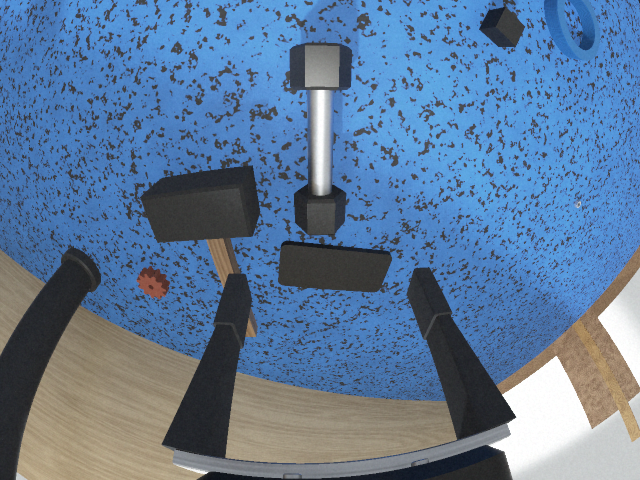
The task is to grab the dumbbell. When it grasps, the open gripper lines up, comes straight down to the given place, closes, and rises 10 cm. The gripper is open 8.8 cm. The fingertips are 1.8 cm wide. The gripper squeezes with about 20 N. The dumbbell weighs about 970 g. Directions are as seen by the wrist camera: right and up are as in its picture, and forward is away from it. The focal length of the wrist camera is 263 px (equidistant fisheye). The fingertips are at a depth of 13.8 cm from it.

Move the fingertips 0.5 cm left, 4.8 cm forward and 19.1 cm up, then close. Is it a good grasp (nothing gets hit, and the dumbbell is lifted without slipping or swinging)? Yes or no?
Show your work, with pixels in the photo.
Open fingertips: [270, 50] and [371, 50]
Their height above the table: 1.9 cm
Way in: clear.
The fingers overlap it by 2.8 cm from their tips.
Width at the pads: 5.3 cm
Once gripped, the pads press on it head-on.
Weight: about 970 g
Center of mass: [320, 142], 8.8 cm horizontally from the middle of where it's gripped
That's more twist than the pads can resist.
Answer: No
